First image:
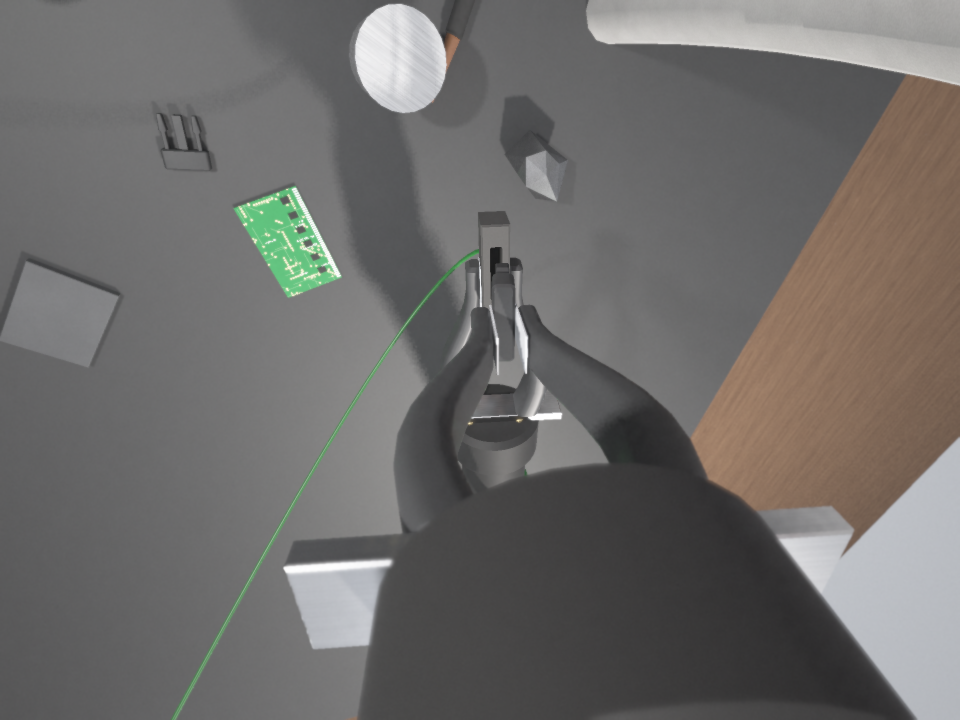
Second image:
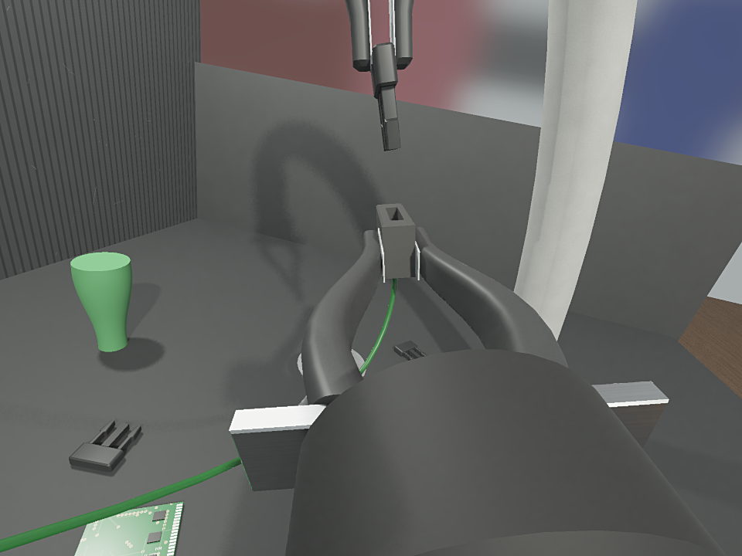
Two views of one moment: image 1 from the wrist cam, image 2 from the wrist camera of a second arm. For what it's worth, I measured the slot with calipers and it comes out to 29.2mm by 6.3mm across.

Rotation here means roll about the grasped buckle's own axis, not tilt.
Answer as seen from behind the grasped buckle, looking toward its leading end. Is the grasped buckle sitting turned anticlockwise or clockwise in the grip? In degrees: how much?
0°
